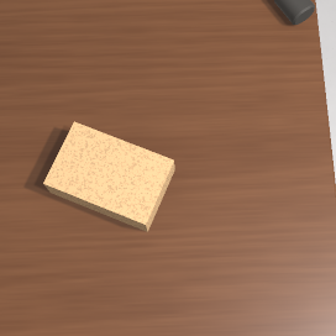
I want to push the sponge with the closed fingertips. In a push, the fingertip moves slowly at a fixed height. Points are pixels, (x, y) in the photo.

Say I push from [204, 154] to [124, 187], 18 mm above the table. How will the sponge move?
It slides, and turns clockwise by about 15° (seen from above).

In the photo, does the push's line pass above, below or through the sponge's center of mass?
Below it

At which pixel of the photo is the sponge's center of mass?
[111, 176]

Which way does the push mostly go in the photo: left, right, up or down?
left
